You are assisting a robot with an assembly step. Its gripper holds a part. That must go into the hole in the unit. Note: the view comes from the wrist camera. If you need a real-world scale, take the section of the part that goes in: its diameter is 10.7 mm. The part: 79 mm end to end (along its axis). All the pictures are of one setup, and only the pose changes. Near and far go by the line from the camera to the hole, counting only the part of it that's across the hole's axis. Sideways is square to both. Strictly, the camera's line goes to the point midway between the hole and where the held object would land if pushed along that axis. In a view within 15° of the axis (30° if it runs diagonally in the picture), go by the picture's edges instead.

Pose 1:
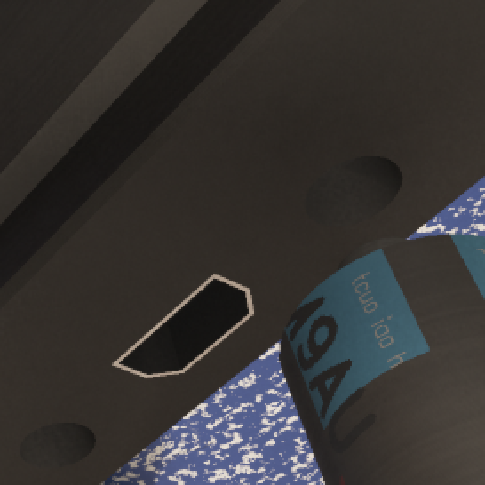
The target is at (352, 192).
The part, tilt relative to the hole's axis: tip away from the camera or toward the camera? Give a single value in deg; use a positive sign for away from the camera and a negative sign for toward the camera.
2

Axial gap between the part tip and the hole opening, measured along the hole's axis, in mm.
12.1 mm

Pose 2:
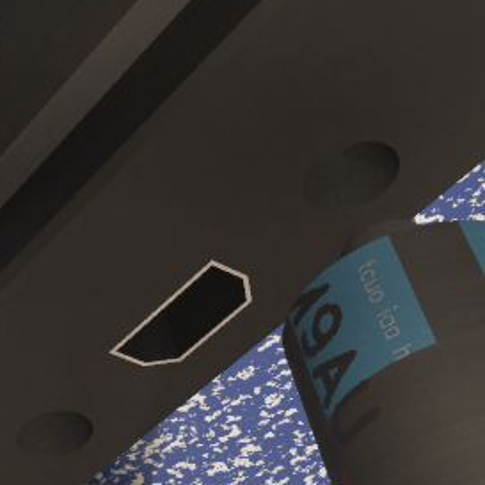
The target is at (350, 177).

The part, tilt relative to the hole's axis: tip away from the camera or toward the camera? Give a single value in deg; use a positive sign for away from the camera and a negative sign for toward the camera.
0

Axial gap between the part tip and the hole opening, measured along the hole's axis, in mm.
13.1 mm

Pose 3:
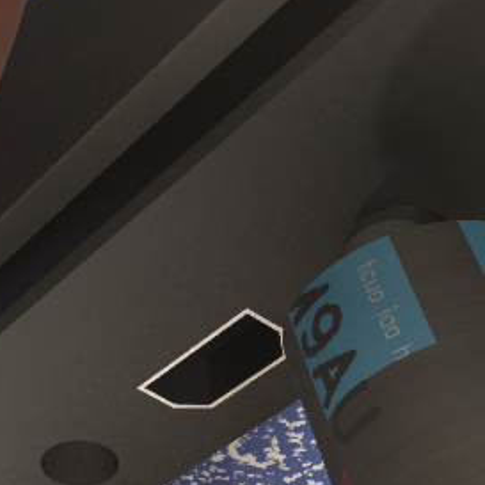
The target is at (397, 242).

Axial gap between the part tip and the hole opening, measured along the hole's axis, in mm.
1.7 mm

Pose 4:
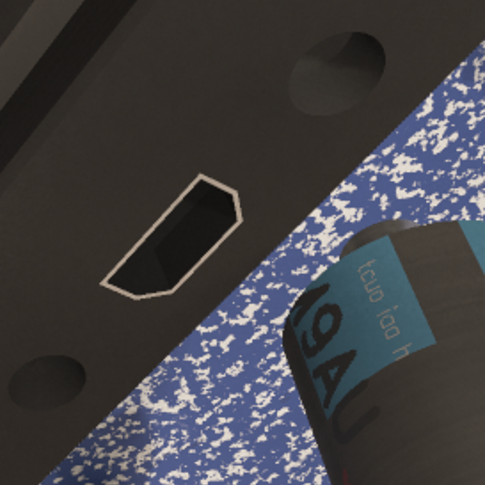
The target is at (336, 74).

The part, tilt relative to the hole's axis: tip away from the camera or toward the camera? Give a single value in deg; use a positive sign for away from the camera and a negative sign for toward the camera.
-3

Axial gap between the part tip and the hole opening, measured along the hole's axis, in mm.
20.6 mm

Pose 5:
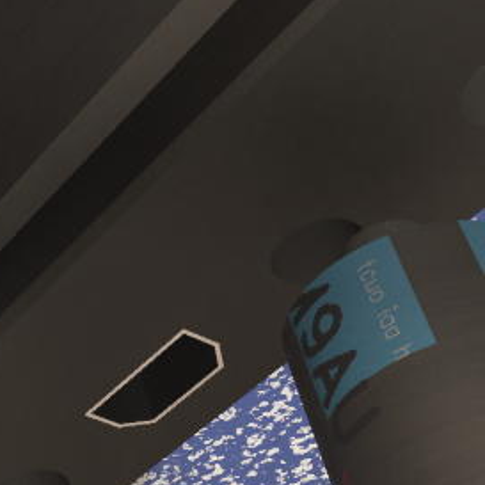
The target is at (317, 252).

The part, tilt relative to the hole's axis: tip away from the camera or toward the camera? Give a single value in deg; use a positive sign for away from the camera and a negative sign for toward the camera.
0

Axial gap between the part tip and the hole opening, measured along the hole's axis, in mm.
7.9 mm

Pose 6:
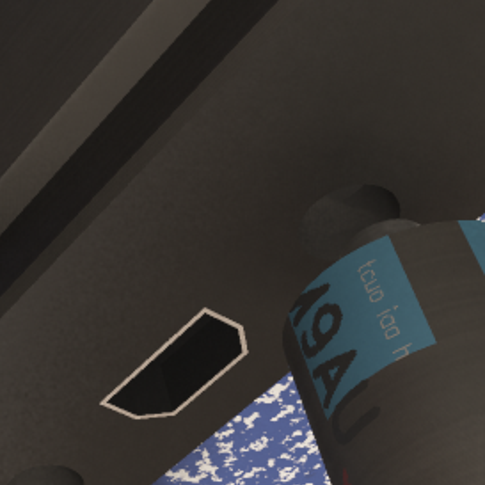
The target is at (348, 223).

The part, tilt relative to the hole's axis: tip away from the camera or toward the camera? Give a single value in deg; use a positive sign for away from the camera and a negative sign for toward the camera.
-4

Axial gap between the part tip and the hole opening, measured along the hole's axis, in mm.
2.8 mm

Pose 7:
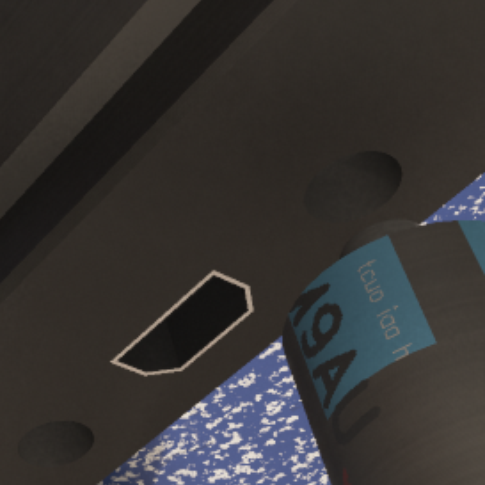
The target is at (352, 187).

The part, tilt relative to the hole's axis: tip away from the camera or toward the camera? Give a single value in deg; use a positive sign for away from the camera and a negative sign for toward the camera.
0

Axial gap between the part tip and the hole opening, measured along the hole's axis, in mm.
11.5 mm
